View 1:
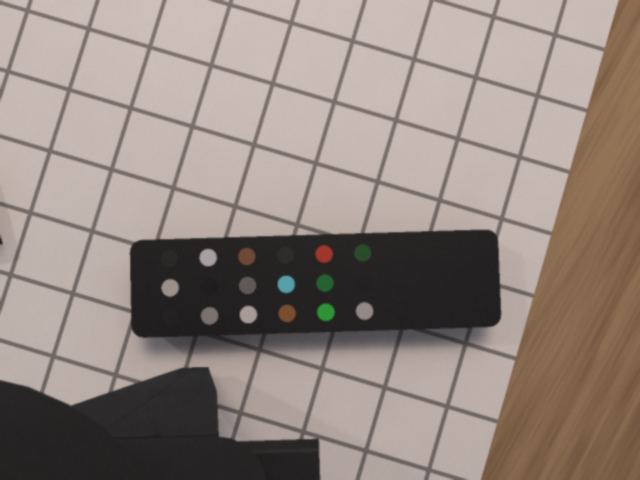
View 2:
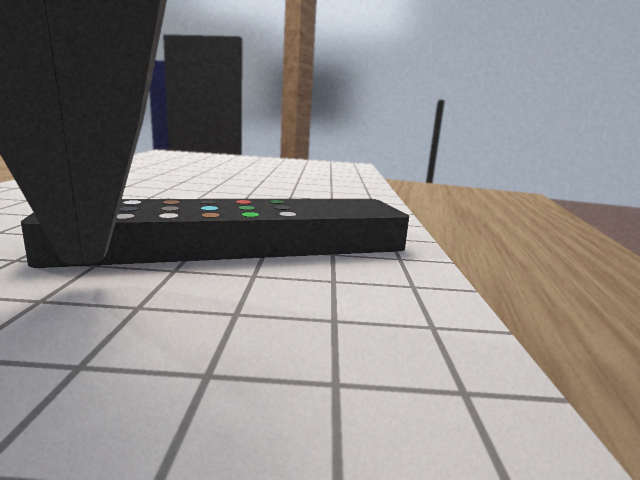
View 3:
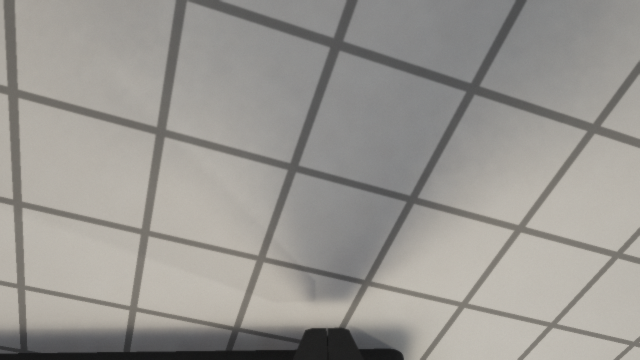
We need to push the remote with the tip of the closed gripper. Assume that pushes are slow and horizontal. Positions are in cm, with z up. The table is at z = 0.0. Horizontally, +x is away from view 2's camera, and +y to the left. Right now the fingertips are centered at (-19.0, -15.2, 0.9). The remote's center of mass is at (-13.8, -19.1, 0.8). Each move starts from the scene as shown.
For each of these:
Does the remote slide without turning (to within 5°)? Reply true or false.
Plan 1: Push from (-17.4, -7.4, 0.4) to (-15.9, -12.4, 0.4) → true
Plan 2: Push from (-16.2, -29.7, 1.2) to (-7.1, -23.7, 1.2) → false
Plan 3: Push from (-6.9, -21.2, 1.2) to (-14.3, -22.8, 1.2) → false
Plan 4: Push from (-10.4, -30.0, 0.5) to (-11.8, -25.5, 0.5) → true
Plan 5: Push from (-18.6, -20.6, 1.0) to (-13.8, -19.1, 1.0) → true
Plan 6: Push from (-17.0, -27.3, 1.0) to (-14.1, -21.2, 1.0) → false
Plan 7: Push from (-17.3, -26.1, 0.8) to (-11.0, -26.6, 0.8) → false
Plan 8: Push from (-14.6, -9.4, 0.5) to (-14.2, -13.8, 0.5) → true
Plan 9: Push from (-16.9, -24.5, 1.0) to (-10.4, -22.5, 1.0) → false
